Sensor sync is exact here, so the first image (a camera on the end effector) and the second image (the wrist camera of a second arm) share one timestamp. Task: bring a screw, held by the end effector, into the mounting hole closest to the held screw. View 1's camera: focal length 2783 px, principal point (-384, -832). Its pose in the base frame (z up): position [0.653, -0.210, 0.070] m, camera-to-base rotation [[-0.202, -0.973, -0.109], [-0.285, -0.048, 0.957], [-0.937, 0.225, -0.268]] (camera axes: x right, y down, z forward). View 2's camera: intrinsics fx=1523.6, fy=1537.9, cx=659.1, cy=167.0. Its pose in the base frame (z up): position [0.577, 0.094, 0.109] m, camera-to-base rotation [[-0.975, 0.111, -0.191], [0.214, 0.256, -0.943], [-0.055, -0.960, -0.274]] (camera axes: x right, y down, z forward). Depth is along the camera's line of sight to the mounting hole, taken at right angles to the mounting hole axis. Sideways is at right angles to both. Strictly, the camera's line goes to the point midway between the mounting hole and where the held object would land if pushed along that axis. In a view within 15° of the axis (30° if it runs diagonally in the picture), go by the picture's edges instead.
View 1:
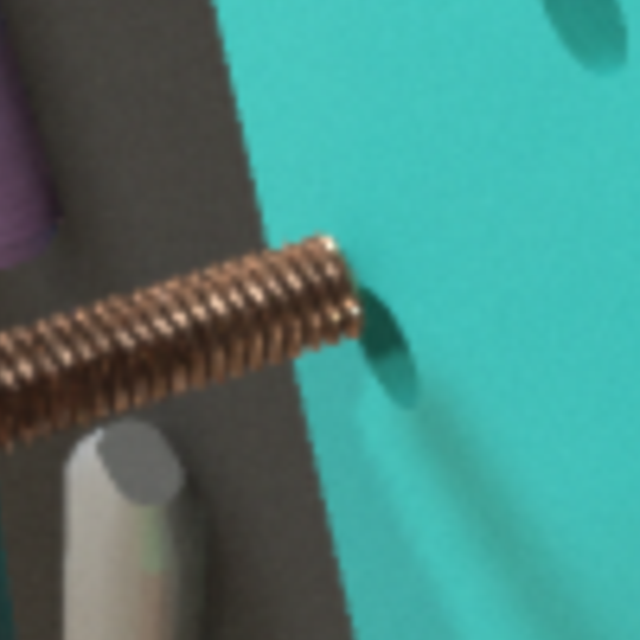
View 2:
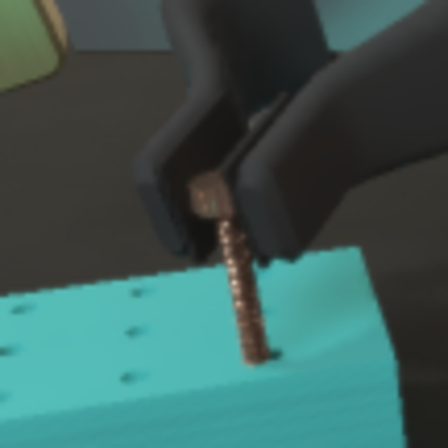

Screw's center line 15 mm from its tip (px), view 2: (239, 263)
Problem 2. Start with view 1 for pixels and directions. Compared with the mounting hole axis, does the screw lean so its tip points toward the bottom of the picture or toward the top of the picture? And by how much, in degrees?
Down, 3 deg
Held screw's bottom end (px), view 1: (339, 284)
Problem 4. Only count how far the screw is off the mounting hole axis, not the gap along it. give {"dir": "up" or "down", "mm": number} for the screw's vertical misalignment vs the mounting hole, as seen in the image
{"dir": "up", "mm": 3}
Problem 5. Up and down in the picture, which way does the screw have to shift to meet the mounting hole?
Down
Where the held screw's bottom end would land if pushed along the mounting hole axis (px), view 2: (257, 362)
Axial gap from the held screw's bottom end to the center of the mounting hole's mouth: 0 mm
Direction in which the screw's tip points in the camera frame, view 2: [0.08, 0.95, 0.31]
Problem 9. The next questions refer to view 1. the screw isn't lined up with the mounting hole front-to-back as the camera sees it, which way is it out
back, away from the camera
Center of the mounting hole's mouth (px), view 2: (268, 355)
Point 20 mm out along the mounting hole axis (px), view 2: (251, 223)
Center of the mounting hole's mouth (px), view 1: (384, 346)
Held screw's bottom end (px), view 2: (257, 361)
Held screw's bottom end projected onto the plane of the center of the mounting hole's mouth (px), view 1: (345, 282)
